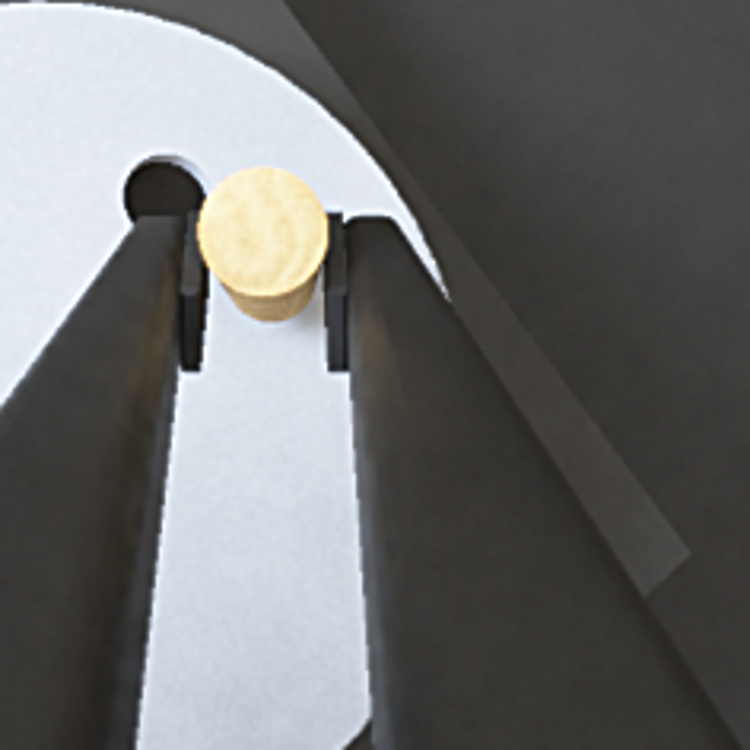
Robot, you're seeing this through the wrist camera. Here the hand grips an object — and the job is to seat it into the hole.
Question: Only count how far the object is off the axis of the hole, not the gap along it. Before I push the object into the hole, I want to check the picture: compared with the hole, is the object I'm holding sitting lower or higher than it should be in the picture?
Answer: lower
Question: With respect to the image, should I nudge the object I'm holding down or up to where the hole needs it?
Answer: up
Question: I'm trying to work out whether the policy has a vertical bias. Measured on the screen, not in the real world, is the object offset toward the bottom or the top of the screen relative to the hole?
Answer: Bottom
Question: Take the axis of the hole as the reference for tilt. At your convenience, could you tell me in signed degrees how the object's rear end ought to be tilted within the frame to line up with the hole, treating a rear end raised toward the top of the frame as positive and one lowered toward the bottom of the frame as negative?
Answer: +10°
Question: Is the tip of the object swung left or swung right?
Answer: It's swung right.
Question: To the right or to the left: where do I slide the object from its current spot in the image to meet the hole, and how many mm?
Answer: To the left, 12 mm
